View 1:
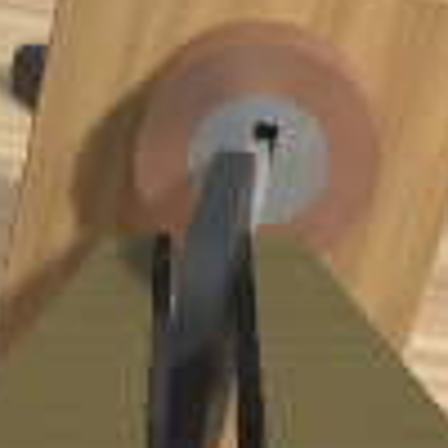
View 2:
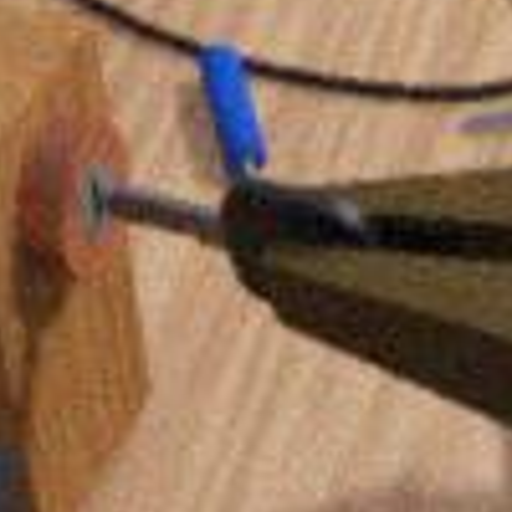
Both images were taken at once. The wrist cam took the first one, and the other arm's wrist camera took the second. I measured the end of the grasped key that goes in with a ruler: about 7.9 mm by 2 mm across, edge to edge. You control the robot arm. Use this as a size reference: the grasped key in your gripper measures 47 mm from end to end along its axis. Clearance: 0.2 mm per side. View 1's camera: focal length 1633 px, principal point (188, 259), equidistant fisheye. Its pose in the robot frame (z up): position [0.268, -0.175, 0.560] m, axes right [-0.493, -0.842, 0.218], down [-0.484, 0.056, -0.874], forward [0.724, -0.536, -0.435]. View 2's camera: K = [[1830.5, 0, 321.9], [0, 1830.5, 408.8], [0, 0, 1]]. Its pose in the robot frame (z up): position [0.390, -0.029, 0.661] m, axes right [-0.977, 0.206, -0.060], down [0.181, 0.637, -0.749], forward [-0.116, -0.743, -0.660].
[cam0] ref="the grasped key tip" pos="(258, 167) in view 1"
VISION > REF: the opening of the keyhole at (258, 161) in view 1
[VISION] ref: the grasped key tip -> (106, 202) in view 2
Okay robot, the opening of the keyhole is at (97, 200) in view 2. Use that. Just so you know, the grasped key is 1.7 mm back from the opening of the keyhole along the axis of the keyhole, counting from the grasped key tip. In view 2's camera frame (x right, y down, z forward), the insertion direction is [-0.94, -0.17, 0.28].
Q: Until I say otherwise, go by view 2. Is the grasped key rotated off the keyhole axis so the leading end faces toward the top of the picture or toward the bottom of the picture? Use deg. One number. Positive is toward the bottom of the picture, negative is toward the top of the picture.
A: -5
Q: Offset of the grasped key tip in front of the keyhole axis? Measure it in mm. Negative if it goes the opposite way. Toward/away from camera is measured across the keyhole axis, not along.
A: 0
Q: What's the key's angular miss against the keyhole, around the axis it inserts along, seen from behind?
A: 8 degrees counterclockwise
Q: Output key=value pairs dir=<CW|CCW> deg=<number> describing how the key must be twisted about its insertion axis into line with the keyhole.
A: dir=CW deg=8
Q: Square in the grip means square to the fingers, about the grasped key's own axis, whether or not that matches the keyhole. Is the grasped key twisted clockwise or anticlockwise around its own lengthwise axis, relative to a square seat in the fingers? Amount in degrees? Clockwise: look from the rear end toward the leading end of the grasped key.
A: Clockwise, 5°
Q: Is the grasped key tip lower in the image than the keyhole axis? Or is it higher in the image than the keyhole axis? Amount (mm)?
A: 0 mm
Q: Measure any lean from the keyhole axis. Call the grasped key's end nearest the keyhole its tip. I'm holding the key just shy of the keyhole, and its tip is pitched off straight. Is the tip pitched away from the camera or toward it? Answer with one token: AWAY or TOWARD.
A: AWAY
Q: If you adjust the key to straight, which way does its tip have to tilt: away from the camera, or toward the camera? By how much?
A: Toward the camera, 6 degrees
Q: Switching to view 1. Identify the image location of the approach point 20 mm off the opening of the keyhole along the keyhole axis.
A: (265, 250)
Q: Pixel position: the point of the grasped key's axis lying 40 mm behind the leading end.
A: (200, 360)
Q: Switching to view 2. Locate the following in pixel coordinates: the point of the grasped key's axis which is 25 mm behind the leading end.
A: (248, 239)
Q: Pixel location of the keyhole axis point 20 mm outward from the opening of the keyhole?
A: (216, 218)
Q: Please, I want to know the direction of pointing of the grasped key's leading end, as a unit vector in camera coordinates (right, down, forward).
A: [-0.89, -0.26, 0.37]
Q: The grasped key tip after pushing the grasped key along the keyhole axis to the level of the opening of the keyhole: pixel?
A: (96, 200)
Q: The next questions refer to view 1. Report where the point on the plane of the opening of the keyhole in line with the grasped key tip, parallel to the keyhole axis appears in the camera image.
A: (257, 160)
